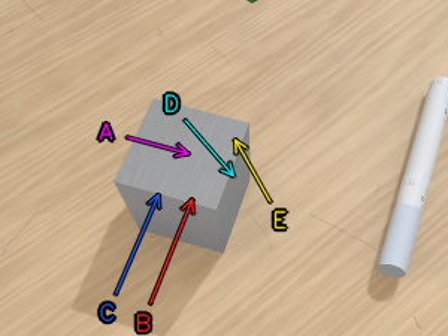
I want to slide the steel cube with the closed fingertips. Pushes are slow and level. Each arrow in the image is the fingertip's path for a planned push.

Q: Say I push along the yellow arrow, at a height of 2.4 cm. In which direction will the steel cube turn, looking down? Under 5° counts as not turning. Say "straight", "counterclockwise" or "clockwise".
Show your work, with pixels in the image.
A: The push goes from [270, 201] to [235, 140].
In the image, it goes mostly up.
The center of mass is at [190, 180].
The push's line passes right of the center of mass.
Pushing up, right of the center of mass, turns it counterclockwise.
Answer: counterclockwise
